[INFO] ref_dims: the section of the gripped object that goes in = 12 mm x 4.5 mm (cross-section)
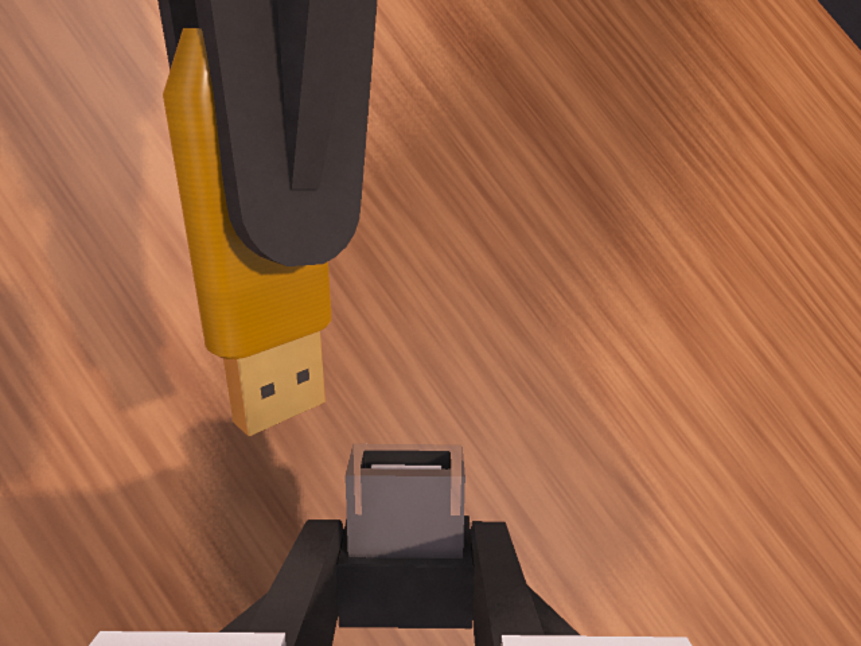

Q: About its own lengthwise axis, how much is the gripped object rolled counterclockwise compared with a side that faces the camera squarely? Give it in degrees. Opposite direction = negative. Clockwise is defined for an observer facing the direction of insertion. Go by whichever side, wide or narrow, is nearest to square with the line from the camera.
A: 28
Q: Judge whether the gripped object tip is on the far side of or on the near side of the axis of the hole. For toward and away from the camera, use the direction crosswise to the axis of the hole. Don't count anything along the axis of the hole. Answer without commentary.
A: Far side
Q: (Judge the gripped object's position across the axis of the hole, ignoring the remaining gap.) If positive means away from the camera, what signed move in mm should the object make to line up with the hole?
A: -4 mm
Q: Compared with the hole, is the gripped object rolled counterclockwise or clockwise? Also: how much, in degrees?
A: Counterclockwise, 44°
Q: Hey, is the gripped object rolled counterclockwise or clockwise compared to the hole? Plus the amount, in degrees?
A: Counterclockwise, 44°
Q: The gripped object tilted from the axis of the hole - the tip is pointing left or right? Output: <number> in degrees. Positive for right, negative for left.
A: 1
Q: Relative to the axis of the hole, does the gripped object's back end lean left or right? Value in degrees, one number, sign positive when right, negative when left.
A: -1
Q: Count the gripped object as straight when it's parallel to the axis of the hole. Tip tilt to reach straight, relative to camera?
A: 8° toward the camera.
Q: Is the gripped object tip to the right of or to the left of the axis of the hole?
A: Left
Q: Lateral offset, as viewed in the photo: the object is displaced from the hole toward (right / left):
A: Left
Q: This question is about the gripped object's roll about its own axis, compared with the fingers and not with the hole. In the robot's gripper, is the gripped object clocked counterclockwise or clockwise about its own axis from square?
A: Counterclockwise
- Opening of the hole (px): (406, 459)
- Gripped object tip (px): (280, 412)
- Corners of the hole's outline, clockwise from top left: (363, 449), (450, 450), (451, 469), (359, 468)
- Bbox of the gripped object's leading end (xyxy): [232, 390, 326, 438]
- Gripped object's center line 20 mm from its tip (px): (265, 276)
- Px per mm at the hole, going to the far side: 3.9
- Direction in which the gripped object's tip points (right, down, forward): [-0.01, 0.90, 0.43]
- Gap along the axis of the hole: 0.6 cm
